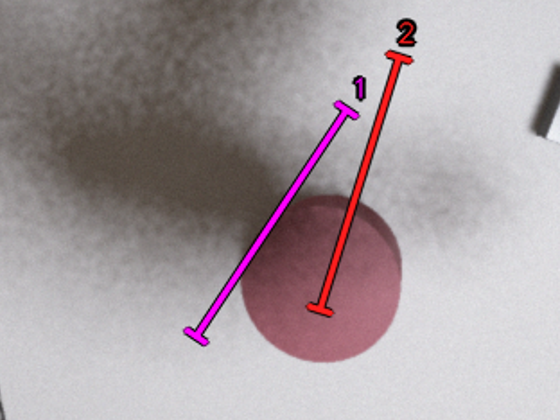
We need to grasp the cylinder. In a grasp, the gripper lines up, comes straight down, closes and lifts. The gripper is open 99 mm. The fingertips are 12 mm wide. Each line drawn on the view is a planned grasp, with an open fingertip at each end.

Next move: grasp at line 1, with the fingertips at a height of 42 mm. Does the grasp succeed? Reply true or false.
false
